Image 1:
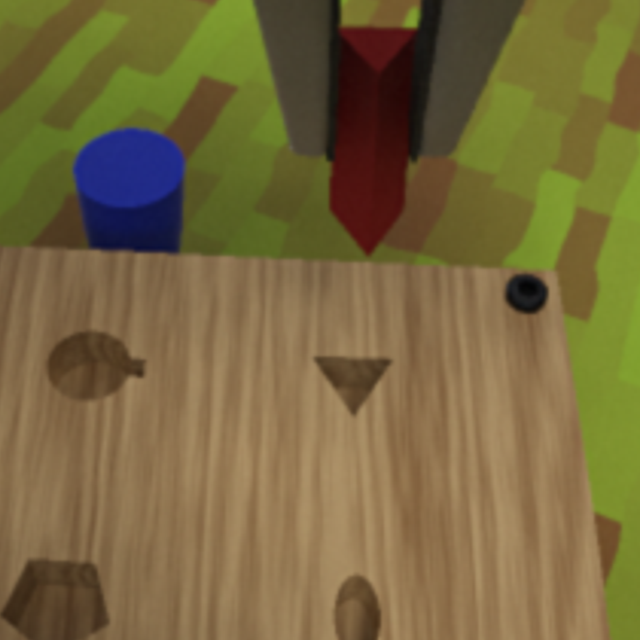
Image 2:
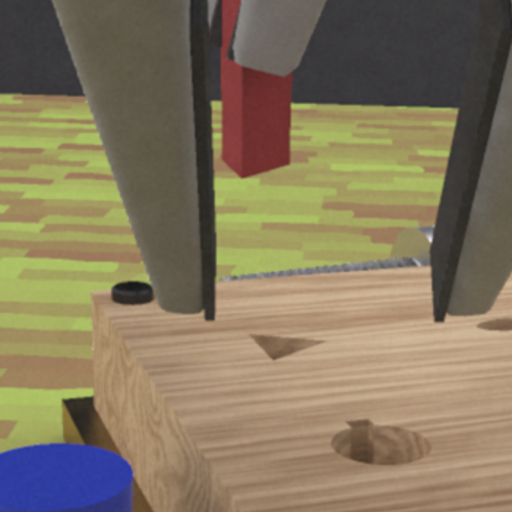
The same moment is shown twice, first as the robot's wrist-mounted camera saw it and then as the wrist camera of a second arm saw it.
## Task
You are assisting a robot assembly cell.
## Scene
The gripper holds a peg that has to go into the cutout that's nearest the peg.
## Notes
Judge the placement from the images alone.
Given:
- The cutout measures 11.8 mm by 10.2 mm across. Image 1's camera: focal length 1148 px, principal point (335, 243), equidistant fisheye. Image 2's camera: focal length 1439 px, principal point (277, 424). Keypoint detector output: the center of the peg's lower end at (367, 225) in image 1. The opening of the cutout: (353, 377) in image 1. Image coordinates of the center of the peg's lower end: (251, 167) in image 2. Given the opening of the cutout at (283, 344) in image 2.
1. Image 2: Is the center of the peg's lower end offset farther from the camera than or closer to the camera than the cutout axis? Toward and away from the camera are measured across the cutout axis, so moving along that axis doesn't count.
Closer
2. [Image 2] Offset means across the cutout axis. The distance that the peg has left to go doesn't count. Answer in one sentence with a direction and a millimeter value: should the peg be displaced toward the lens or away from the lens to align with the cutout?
It should be displaced 2.0 mm away from the lens.
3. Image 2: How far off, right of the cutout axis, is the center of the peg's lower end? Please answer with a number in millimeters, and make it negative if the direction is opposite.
-4.9
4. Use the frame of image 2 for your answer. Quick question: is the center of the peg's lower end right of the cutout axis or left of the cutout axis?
Left
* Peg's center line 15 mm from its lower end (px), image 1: (372, 136)
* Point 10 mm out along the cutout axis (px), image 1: (359, 334)
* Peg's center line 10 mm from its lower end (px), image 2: (251, 93)
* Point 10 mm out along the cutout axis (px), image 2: (284, 277)
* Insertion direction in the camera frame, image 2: [-0.02, 0.92, 0.38]
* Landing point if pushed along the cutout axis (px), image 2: (248, 348)
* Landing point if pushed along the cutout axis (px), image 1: (349, 347)
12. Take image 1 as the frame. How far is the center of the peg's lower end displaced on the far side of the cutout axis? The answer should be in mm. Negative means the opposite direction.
5.1
